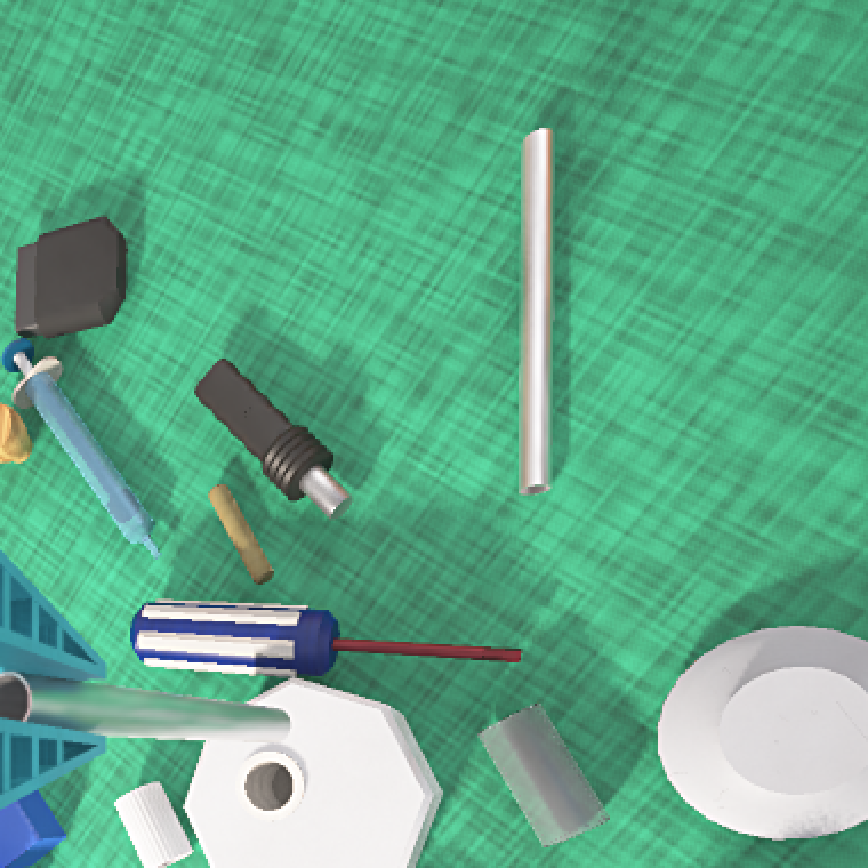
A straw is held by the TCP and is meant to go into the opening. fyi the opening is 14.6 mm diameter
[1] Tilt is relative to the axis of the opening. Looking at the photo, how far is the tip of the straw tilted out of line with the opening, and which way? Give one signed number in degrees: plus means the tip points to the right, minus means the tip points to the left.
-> 7°
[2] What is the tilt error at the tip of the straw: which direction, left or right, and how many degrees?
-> Right, 7°
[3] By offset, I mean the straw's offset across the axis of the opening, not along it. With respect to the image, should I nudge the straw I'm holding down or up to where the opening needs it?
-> down
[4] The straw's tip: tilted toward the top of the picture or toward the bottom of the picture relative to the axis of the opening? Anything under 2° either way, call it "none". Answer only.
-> none
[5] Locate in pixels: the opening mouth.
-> (268, 786)
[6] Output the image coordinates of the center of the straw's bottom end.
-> (274, 725)
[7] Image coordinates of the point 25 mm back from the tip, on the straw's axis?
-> (231, 721)
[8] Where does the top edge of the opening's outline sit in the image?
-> (268, 760)
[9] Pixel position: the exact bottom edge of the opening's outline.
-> (268, 811)
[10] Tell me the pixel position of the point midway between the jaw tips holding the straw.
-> (74, 708)
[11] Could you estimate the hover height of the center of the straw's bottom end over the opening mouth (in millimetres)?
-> 33.3 mm
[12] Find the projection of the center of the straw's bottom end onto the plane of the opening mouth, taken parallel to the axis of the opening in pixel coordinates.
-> (305, 732)
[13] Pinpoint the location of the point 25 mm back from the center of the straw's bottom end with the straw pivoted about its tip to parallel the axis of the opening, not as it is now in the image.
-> (243, 718)
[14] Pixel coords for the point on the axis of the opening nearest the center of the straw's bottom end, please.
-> (233, 786)
